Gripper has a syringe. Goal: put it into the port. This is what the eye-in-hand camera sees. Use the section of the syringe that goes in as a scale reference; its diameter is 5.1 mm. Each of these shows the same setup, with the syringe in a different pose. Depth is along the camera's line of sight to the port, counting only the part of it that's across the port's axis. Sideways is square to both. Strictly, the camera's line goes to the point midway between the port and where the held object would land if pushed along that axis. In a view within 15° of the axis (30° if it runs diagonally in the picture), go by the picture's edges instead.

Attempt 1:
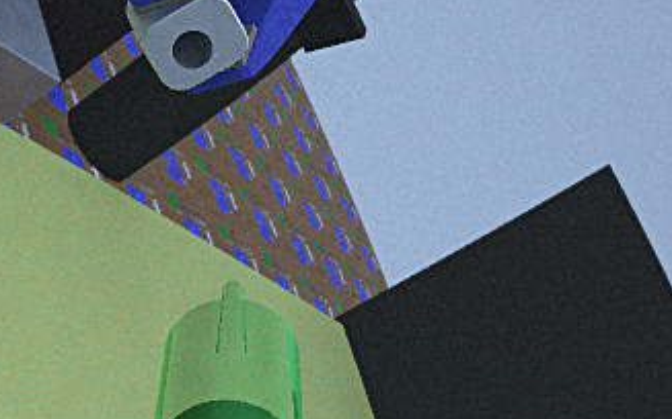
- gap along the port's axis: 55.4 mm

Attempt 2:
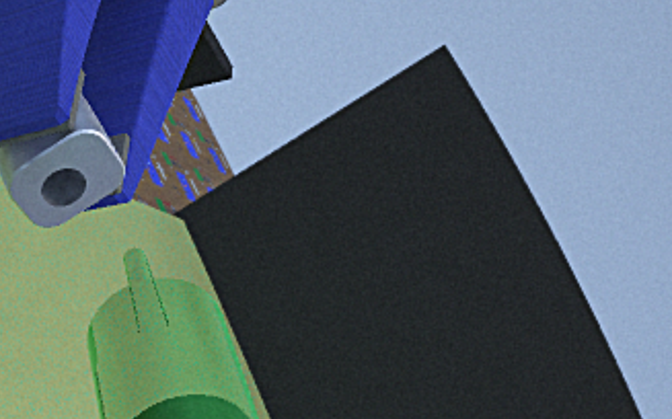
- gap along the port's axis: 22.2 mm

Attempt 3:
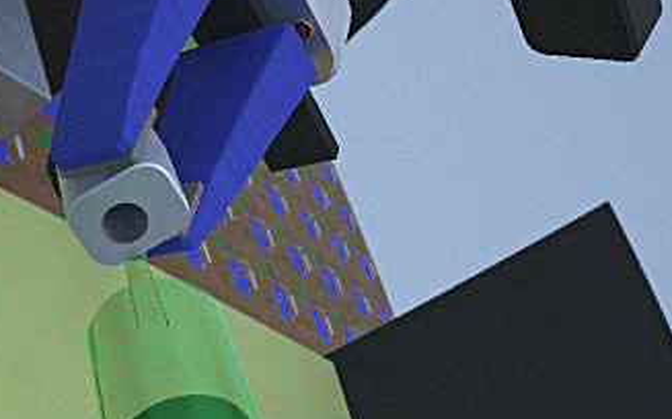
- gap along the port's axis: 12.0 mm

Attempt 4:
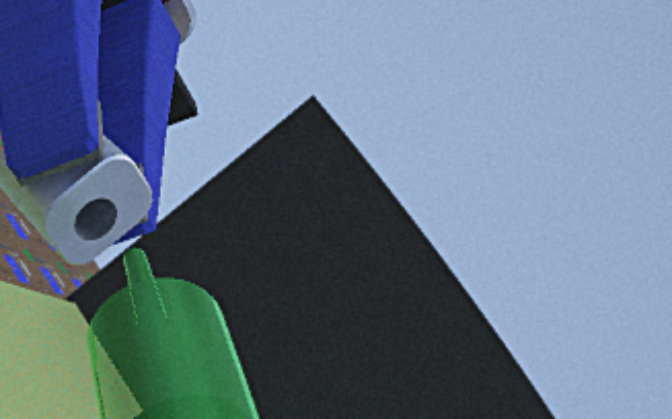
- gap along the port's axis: 12.6 mm

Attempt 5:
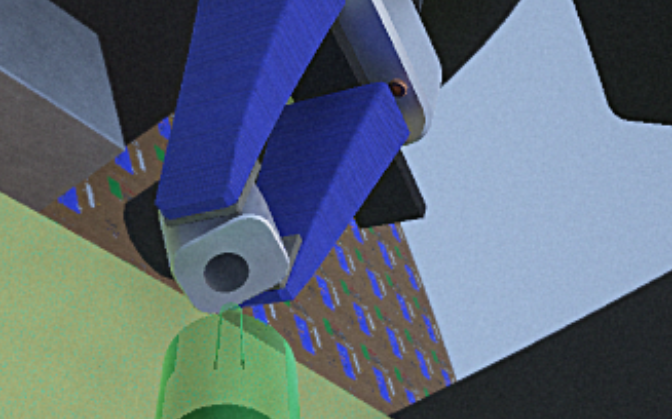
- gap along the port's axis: 11.8 mm

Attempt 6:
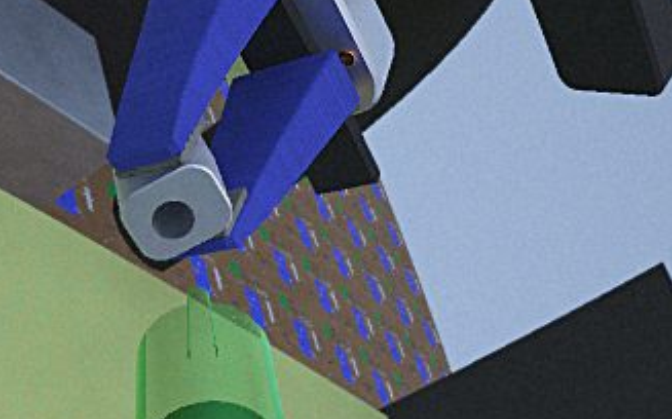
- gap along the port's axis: 29.0 mm

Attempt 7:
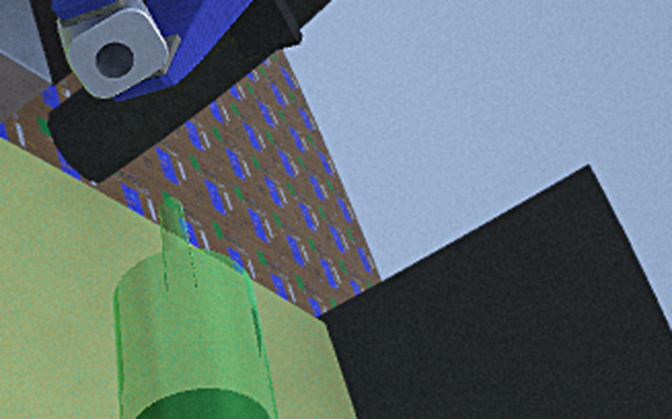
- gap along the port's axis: 68.3 mm

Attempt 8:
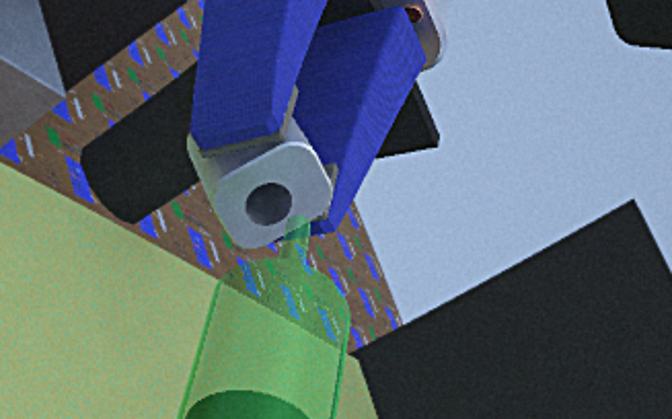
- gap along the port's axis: 10.6 mm
